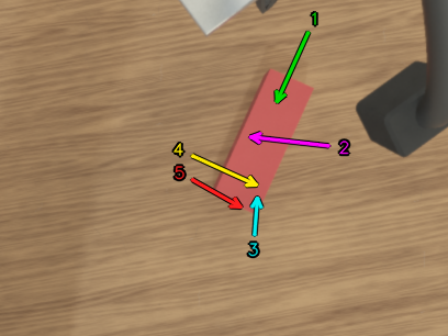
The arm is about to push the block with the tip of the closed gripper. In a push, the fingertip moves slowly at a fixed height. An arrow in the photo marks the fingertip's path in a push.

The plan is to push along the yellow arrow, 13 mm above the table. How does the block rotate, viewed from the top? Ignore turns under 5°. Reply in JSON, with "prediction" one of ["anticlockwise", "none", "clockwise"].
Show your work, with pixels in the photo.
The push goes from [192, 155] to [256, 184].
In the photo, it goes mostly right.
The center of mass is at [260, 141].
The push's line passes below the center of mass.
Pushing right, below the center of mass, turns it counterclockwise.
Answer: {"prediction": "anticlockwise"}
